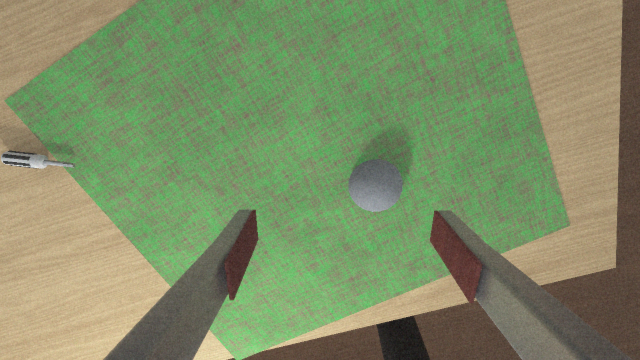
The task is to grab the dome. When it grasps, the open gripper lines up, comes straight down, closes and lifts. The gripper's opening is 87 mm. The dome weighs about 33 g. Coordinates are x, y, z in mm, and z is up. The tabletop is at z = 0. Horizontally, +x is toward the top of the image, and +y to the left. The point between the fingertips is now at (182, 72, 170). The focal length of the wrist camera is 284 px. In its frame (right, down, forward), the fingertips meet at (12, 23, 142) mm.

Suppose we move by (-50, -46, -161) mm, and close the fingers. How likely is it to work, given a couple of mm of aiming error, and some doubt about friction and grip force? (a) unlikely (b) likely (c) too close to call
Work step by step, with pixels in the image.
Open fingertips: (335, 192) and (414, 192)
Their height above the table: 9 mm
Way in: clear.
The fingers overlap it by 21 mm from their tips.
Width at the pads: 55 mm
Once gripped, the pads press on it about 20° from head-on.
Weight: about 33 g
Center of mass: (376, 188), 6 mm horizontally from the middle of where it's gripped
The pads can hold that.
Answer: b

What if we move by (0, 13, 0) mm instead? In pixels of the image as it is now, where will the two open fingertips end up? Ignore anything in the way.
(231, 224) and (405, 225)

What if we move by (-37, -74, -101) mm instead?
(370, 205) and (469, 206)
